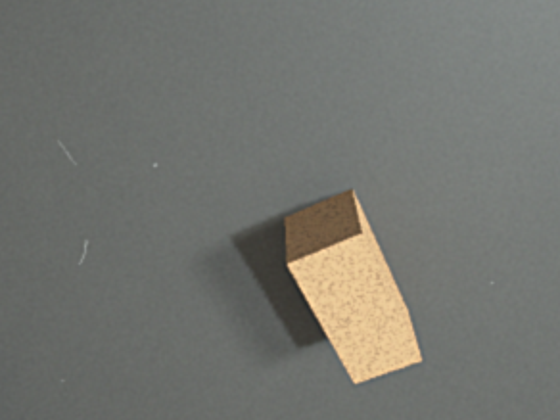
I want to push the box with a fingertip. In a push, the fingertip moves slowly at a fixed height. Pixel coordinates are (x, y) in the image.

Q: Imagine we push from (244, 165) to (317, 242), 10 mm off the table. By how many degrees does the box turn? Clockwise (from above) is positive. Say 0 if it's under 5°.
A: 0
